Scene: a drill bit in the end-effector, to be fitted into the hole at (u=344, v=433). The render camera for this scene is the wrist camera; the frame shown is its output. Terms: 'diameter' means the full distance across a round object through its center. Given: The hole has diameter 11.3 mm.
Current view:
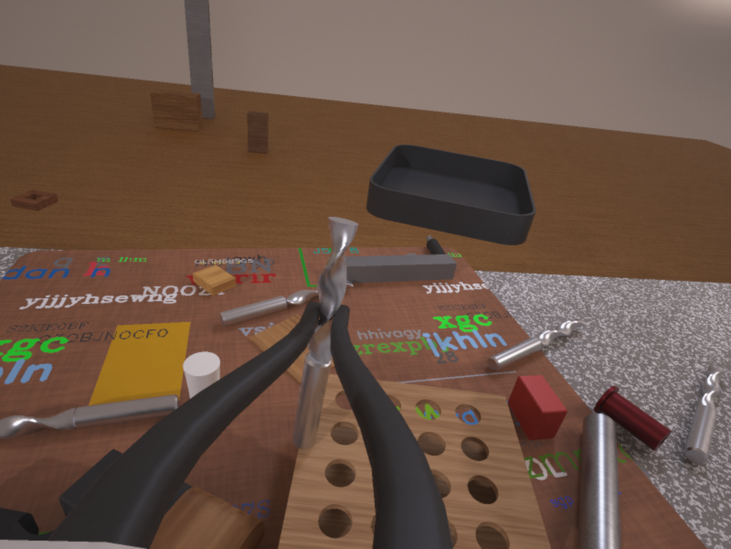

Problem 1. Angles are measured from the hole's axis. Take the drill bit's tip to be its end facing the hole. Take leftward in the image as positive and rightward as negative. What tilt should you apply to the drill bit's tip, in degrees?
-4.1°

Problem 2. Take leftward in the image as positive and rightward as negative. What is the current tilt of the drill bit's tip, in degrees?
4.1°

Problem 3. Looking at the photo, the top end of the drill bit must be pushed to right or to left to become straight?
left

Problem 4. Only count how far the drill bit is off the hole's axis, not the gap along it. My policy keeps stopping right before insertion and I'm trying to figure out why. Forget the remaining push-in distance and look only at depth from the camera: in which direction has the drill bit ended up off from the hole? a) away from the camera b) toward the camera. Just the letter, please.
b

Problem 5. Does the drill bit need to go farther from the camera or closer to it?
Farther from the camera, by 5.7 mm.

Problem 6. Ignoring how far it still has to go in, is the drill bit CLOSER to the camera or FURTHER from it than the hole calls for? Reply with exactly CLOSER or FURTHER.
CLOSER

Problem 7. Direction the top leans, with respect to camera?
Away from the camera.

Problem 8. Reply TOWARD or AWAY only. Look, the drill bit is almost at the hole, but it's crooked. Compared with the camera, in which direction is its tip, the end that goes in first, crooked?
TOWARD

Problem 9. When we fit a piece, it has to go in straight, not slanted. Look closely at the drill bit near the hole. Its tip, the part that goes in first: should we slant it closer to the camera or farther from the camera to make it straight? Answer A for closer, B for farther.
B

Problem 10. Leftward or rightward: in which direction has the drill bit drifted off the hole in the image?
Leftward

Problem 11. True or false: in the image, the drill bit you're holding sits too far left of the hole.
True

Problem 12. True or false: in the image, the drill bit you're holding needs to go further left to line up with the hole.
False
